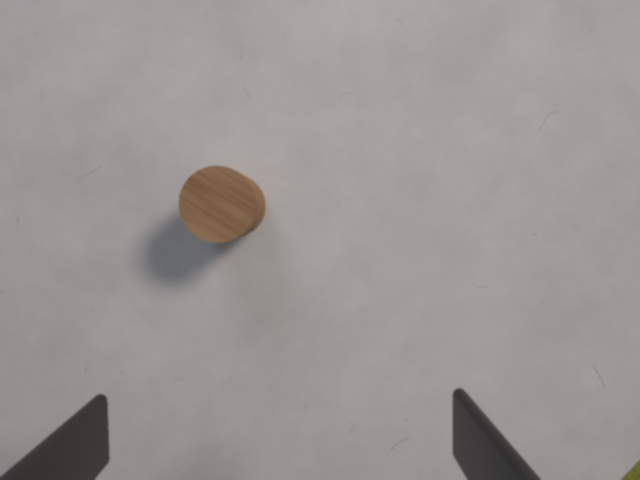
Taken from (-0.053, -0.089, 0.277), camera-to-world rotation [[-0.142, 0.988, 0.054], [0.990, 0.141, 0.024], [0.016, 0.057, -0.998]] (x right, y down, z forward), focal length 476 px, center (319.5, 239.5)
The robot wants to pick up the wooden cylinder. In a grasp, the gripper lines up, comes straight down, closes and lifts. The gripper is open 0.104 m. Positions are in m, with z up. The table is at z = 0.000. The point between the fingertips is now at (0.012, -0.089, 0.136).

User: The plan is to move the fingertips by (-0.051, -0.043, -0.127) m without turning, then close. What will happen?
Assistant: It's held firmly, and lifts cleanly.

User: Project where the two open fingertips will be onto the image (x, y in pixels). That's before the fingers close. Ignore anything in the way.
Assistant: (140, 227) and (325, 225)

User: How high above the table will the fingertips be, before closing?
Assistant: 0.008 m

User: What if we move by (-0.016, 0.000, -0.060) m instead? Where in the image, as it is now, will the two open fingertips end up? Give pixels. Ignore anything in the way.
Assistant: (174, 327) and (416, 324)

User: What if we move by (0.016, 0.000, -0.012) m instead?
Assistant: (119, 458) and (433, 452)
